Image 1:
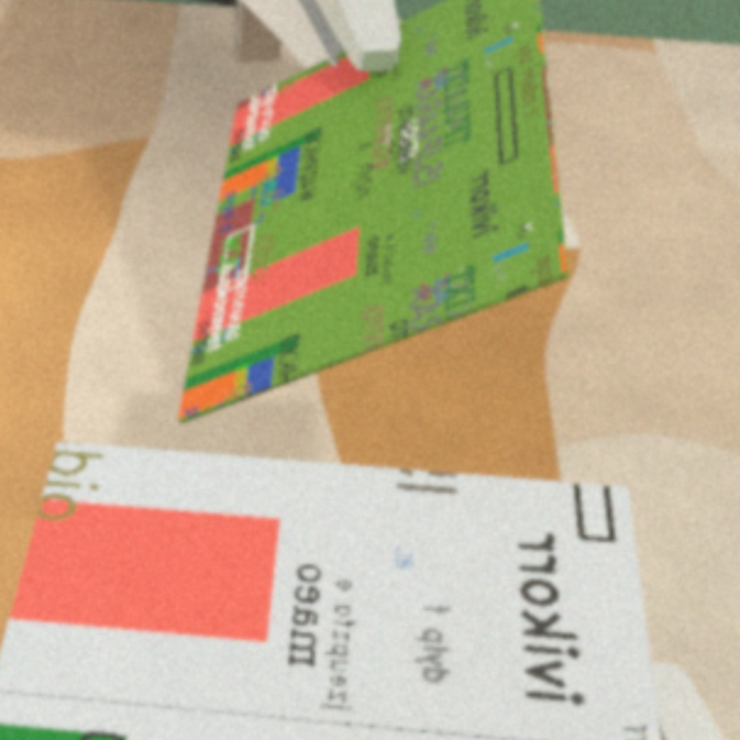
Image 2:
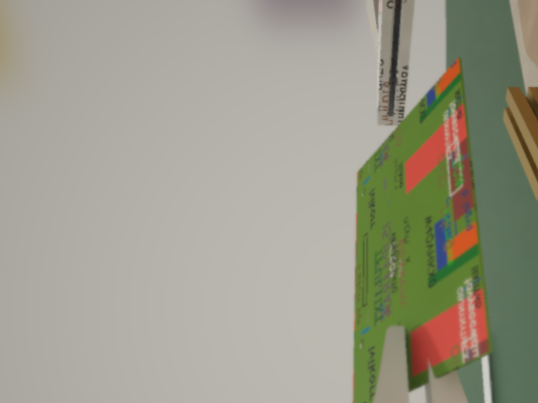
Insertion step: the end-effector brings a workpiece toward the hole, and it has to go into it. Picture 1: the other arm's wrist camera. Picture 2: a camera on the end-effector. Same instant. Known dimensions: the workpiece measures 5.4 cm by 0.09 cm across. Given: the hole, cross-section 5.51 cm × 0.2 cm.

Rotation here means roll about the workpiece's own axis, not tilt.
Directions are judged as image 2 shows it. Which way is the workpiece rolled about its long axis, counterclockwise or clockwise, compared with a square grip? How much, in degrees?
clockwise, 30 degrees
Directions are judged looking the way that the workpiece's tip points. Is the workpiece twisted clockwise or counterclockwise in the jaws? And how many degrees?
clockwise, 30 degrees
